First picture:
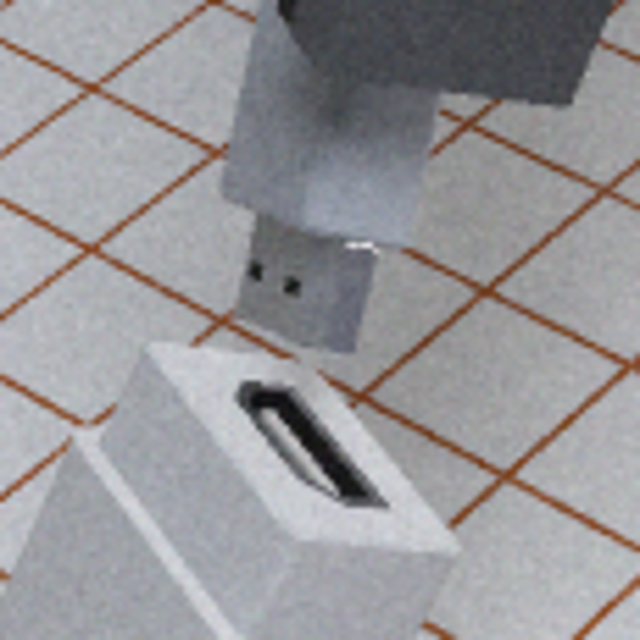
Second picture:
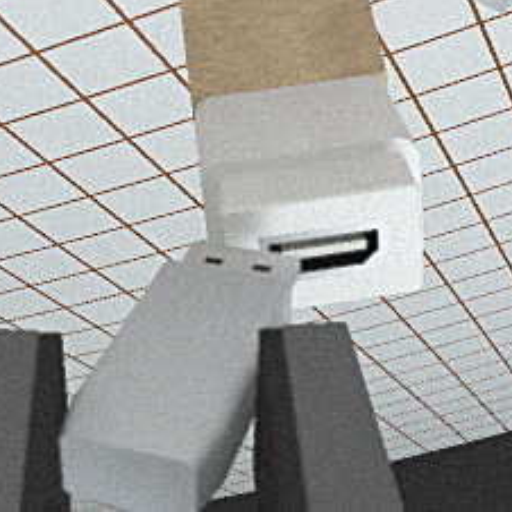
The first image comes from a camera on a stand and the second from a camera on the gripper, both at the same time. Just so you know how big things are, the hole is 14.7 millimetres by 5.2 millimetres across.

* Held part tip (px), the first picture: (286, 334)
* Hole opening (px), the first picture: (304, 443)
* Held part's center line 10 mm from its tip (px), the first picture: (313, 212)
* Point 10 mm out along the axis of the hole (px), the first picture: (356, 337)
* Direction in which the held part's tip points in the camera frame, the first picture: [-0.25, 0.94, 0.23]
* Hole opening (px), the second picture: (324, 253)
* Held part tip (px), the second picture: (246, 262)
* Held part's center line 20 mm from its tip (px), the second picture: (198, 351)
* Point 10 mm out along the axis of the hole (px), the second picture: (335, 292)
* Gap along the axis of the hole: 4 mm
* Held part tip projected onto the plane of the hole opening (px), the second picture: (244, 248)
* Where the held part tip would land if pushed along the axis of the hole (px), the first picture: (268, 371)
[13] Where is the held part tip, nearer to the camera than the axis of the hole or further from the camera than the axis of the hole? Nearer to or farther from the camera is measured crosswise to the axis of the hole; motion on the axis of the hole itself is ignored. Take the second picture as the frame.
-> Nearer
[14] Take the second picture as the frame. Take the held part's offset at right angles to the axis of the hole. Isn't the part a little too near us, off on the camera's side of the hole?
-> Yes
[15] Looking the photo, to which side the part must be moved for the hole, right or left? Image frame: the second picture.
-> Right
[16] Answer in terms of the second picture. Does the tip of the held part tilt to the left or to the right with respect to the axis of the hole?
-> Right
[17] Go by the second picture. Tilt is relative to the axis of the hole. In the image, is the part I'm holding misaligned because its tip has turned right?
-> Yes
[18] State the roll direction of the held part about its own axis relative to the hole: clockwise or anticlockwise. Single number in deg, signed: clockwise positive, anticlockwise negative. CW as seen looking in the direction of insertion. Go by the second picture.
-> +7
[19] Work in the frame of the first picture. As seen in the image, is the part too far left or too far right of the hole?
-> Too far left
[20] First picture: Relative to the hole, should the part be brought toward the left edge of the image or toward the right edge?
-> It should be brought toward the right edge.
